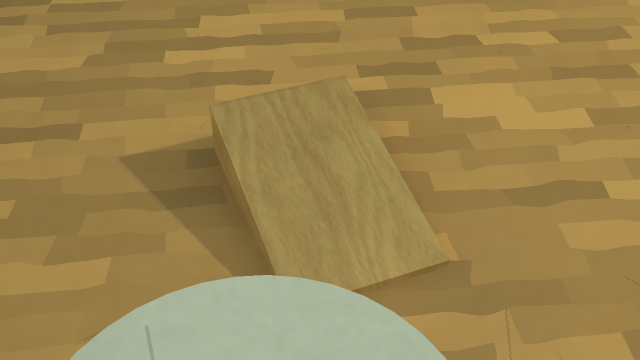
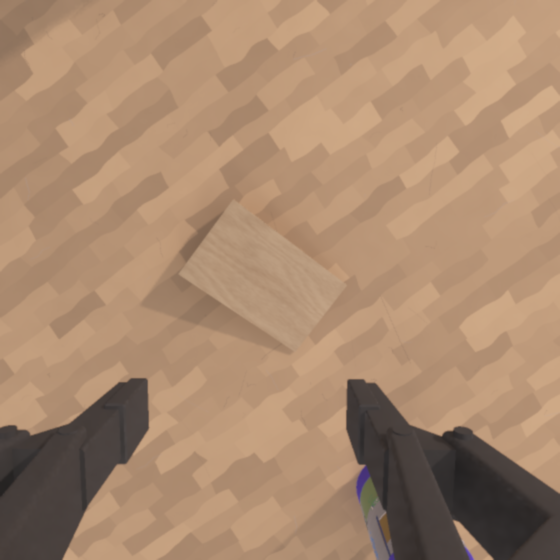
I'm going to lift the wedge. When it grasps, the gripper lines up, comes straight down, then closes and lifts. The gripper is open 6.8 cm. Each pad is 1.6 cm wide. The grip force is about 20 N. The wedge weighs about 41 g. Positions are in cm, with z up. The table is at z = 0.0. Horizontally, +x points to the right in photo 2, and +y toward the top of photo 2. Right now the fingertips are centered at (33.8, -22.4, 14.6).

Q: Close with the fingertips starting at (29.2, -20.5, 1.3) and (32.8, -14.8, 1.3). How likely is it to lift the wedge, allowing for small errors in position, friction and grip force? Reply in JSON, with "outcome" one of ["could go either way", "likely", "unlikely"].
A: {"outcome": "likely"}

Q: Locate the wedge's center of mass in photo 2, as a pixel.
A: (251, 268)
